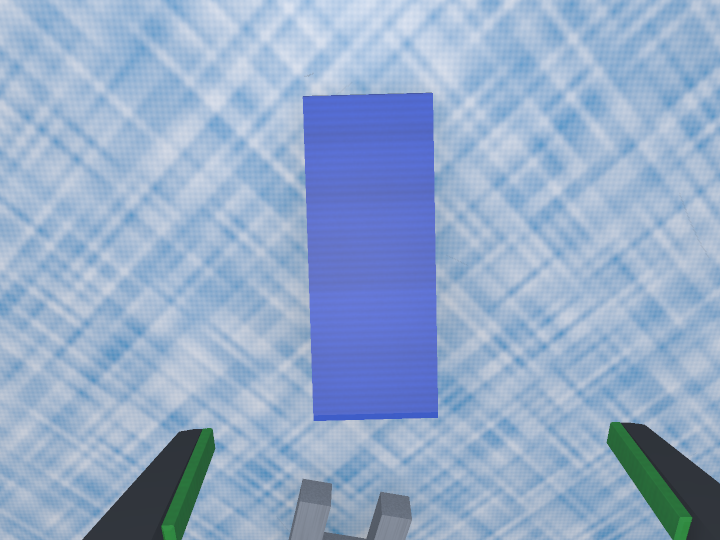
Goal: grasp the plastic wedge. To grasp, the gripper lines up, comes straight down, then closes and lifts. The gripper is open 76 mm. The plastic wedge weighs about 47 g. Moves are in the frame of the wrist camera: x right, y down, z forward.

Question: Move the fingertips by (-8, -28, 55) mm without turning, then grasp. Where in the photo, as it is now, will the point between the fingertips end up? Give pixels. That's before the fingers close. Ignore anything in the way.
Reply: (366, 282)

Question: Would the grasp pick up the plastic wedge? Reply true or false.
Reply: true

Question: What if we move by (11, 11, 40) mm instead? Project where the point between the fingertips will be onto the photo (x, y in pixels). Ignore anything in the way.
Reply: (436, 426)
